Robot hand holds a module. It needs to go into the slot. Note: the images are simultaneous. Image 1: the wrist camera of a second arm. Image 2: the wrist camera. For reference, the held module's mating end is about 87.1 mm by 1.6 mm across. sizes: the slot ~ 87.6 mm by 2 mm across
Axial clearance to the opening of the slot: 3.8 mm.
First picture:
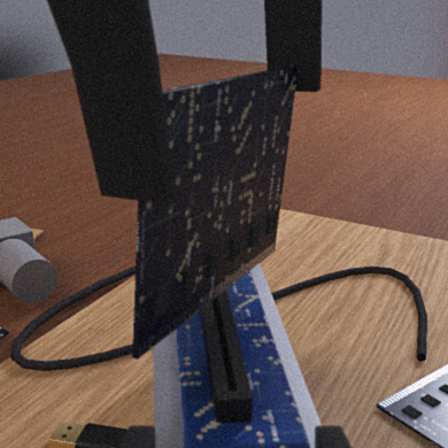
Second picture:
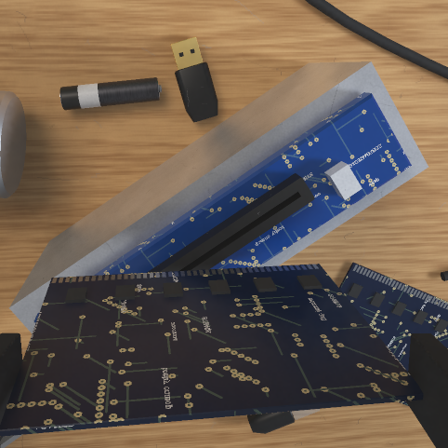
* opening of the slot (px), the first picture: (216, 305)
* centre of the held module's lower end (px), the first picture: (216, 295)
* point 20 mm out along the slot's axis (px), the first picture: (217, 246)
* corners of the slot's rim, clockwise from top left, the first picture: (202, 251), (207, 251), (236, 386), (228, 386)
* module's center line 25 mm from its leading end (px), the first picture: (223, 219)
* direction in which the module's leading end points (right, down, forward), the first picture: [-0.08, 0.91, 0.39]
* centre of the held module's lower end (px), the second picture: (189, 272)
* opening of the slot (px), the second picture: (189, 267)
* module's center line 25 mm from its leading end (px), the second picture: (198, 311)
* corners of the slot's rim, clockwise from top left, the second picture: (84, 334), (293, 194), (296, 199), (88, 338)
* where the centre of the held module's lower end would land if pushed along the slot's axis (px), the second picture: (188, 267)
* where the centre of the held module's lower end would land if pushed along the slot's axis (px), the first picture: (216, 306)

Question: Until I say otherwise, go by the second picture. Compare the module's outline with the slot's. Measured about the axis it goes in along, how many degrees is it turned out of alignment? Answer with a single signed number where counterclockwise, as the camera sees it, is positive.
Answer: -34 degrees

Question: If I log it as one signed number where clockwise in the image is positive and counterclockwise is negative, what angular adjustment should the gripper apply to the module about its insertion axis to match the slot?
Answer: -34°

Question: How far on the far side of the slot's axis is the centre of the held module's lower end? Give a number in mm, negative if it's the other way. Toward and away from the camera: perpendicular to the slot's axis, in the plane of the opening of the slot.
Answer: 0.1

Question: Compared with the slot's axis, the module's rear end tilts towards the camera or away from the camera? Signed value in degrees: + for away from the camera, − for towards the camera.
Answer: 3

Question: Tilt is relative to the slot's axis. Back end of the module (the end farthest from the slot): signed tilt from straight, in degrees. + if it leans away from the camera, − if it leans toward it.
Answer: 3°
